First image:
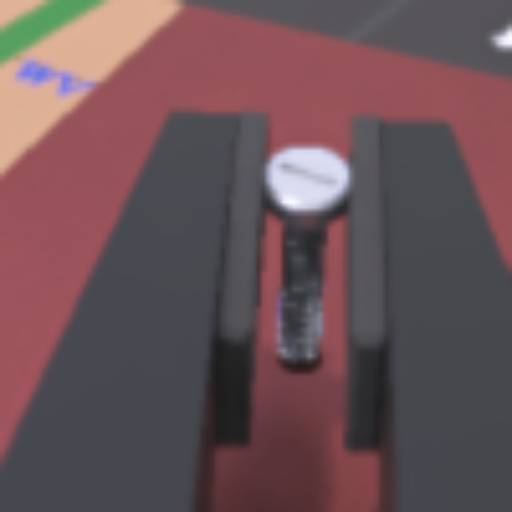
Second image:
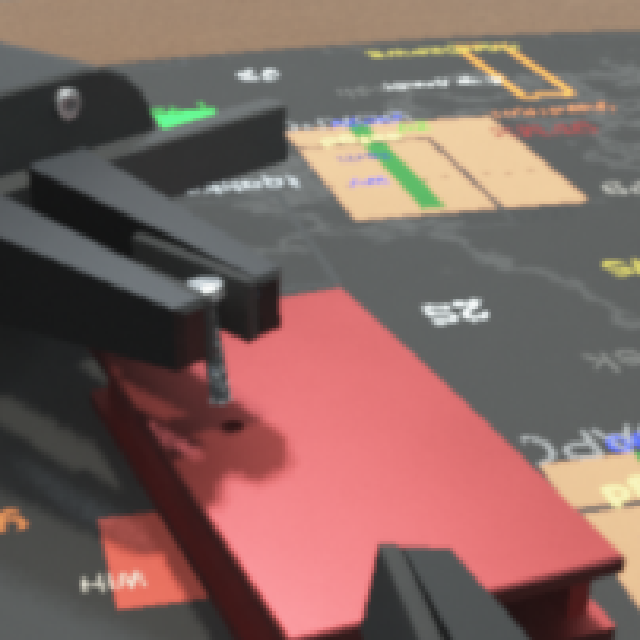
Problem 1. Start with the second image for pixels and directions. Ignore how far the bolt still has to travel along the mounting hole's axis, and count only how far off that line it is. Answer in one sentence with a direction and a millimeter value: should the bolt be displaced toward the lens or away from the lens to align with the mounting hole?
It should be displaced 1.7 mm toward the lens.

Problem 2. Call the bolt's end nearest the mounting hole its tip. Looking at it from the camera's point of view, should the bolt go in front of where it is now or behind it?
front

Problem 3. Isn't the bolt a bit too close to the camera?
No

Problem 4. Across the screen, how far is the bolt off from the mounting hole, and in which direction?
1.3 mm to the left

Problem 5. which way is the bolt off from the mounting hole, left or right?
left

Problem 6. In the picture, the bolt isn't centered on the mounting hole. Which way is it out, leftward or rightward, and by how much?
Leftward, 1.3 mm

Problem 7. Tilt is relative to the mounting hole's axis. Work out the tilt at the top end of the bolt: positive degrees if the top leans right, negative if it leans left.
-7°

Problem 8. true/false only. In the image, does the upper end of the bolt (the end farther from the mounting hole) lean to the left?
true

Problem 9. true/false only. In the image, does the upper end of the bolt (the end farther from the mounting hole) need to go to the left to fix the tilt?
false

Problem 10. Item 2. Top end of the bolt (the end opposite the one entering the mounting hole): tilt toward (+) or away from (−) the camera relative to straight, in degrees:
-8°

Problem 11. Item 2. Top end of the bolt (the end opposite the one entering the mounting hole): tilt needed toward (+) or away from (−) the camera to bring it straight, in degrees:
8°

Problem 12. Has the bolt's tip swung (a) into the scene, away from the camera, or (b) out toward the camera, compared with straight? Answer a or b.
b
